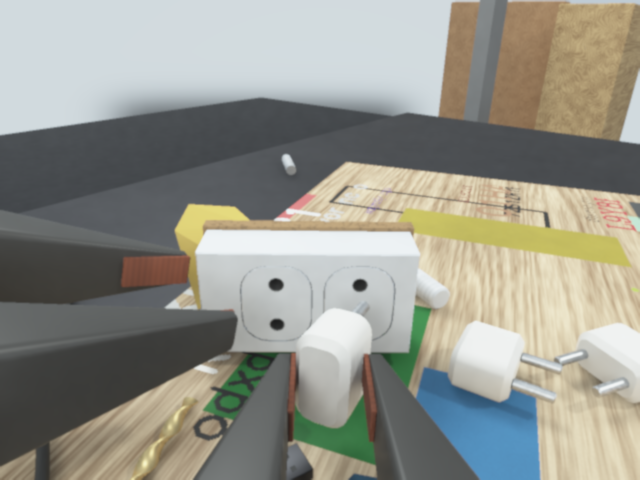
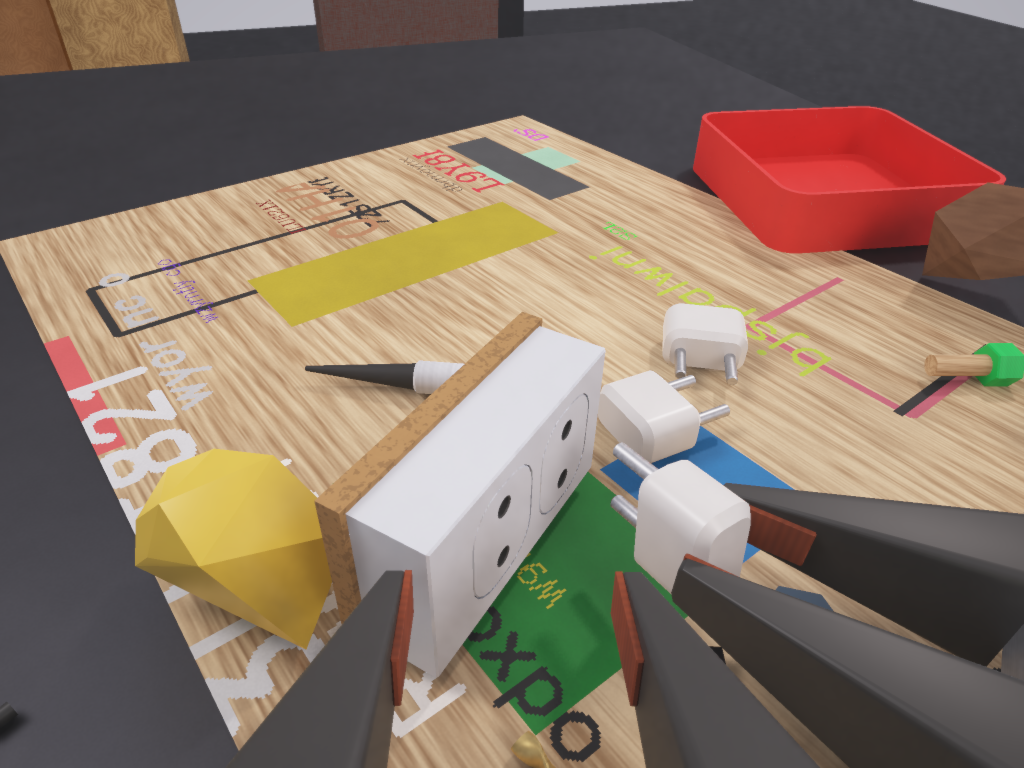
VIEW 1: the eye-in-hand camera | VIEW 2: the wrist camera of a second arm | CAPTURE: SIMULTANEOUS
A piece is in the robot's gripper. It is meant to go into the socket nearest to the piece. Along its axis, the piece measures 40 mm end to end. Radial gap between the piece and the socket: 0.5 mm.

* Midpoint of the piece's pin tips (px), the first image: [362, 328]
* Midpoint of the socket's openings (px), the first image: [358, 305]
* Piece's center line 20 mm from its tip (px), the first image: [342, 354]
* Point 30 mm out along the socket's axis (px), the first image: [366, 352]
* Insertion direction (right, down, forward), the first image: [-0.02, -0.41, 0.91]
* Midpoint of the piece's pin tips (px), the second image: [616, 475]
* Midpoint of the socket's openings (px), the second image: [564, 454]
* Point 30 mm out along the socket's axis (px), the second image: [663, 495]
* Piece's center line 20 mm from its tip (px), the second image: [667, 516]
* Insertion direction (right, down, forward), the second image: [-0.86, -0.33, 0.39]
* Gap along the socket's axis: 16.1 mm
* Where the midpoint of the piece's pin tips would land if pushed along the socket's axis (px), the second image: [564, 453]
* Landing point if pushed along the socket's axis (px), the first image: [359, 305]
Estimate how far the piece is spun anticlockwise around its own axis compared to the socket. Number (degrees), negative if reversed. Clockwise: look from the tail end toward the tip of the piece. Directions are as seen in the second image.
-0.2
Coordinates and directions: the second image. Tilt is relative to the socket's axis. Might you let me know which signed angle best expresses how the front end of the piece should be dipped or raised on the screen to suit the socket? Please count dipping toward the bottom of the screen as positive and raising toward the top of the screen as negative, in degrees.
+14.5°
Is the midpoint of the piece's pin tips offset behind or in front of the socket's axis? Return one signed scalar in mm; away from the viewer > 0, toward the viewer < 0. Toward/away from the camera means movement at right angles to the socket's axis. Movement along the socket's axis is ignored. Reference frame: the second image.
-0.1
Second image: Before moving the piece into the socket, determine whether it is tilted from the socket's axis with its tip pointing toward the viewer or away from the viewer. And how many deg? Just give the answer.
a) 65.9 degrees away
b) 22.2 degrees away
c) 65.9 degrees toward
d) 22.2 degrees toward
b
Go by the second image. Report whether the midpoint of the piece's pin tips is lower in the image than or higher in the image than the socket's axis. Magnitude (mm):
0.3 mm higher
